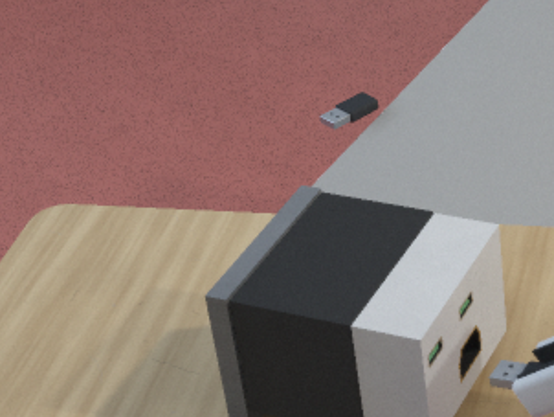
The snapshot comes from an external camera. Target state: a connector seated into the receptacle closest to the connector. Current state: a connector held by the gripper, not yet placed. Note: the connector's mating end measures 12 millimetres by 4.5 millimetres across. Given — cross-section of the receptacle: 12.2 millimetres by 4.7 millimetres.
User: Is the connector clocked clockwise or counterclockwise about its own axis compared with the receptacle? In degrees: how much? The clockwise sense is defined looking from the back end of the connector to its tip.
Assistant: Can't tell exactly from this view: probably between 21° clockwise and 8° counterclockwise. A closer look or another angle would help.
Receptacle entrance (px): (435, 351)
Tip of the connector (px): (495, 372)
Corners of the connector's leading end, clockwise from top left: (501, 359), (502, 368), (490, 386), (488, 377)
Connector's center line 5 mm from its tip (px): (507, 374)
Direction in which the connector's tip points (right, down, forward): [-0.91, -0.10, 0.41]
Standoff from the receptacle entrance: 26.2 mm
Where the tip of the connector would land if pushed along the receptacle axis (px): (434, 359)
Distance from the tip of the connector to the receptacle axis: 3.2 mm
